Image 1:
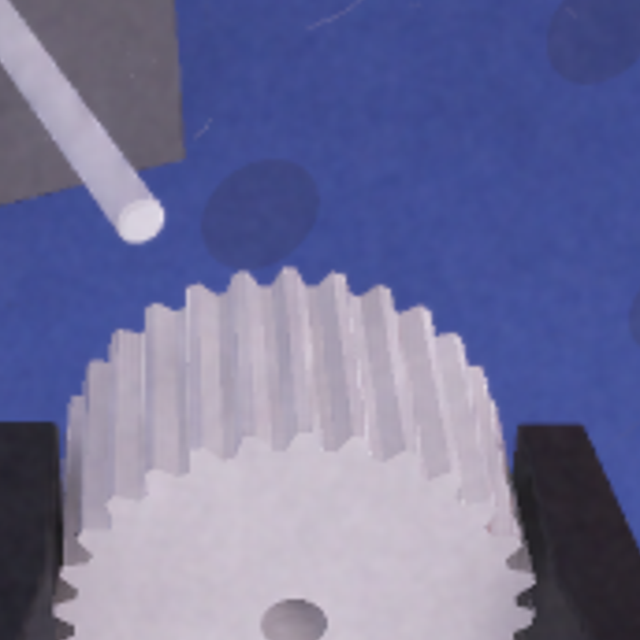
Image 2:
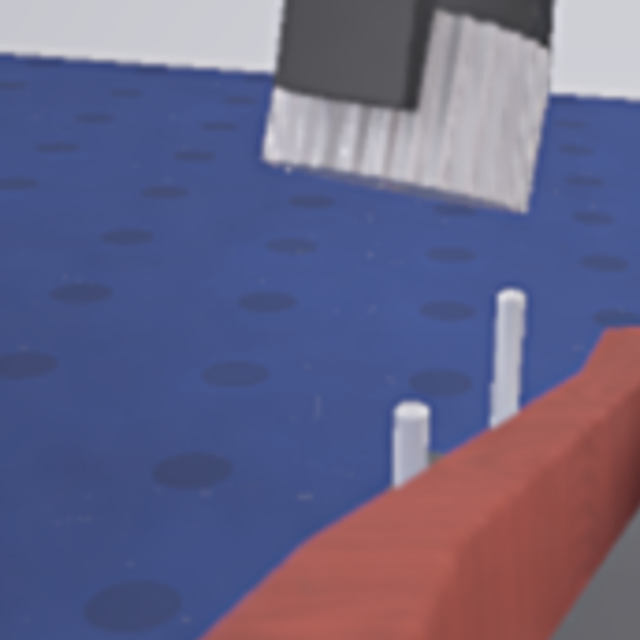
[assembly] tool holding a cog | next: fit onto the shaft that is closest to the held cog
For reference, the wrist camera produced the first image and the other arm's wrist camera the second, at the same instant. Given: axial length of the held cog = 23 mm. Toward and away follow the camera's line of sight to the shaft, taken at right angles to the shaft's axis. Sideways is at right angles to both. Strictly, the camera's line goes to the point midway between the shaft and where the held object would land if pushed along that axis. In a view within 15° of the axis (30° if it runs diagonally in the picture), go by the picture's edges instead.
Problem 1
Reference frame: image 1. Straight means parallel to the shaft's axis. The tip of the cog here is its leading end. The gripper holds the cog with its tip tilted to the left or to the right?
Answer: The tip is tilted to the right.
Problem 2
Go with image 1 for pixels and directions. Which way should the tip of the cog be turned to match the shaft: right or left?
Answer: Left
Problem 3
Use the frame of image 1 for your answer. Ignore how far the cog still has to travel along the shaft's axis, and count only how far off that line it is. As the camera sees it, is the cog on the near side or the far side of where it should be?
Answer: the far side
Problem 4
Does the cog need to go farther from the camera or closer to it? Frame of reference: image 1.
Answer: Closer to the camera, by 3 mm.
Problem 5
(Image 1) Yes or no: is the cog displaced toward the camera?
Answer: No
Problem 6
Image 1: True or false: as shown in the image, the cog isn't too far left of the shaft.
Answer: False
